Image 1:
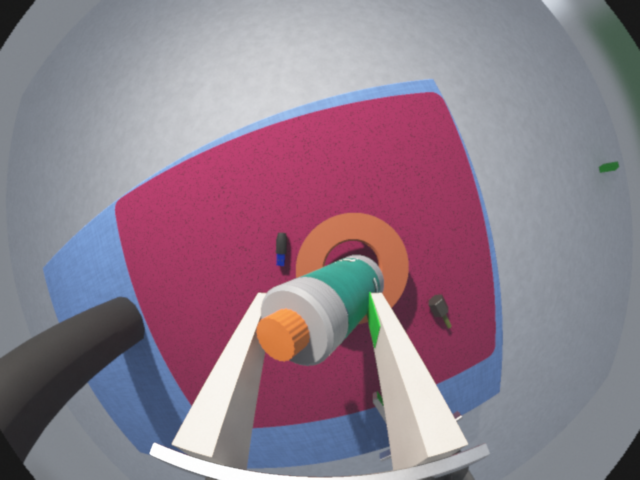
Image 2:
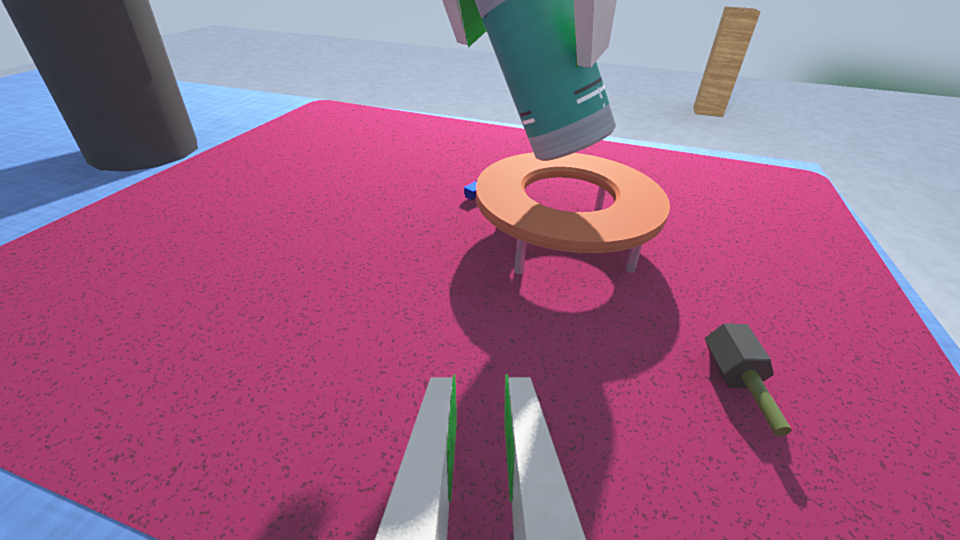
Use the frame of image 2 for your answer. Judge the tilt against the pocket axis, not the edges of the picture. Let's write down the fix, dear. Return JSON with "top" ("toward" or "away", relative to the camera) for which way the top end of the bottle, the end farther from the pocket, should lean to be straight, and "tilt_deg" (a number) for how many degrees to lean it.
{"top": "toward", "tilt_deg": 10}
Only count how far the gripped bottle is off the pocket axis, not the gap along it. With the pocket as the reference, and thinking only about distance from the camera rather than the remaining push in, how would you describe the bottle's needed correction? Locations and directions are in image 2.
Further from the camera
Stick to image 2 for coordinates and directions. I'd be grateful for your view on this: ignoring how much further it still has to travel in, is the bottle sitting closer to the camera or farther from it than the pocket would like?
closer
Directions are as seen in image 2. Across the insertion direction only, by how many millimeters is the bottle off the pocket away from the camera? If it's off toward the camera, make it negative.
-5 mm
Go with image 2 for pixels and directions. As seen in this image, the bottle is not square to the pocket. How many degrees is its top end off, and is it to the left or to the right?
28 degrees, to the left
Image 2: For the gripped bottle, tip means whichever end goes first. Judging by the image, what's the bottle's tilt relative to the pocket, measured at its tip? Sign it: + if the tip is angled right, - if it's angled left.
28°
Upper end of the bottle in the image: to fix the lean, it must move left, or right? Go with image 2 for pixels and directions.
right
